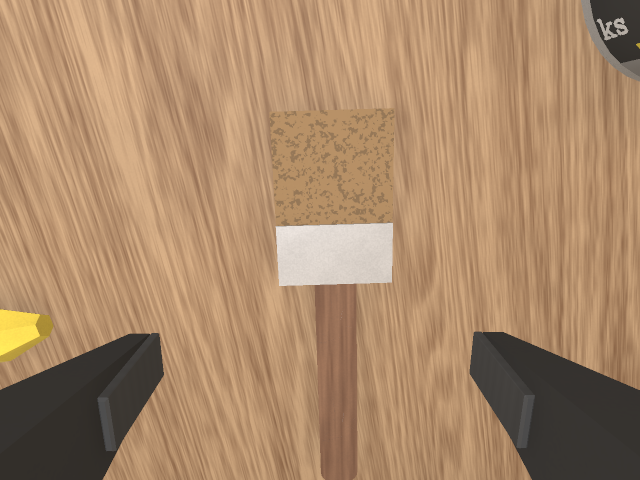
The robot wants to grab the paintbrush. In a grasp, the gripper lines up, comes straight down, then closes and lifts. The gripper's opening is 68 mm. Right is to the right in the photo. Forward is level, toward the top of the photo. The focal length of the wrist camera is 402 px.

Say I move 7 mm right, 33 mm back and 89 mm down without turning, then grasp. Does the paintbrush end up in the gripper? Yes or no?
Yes
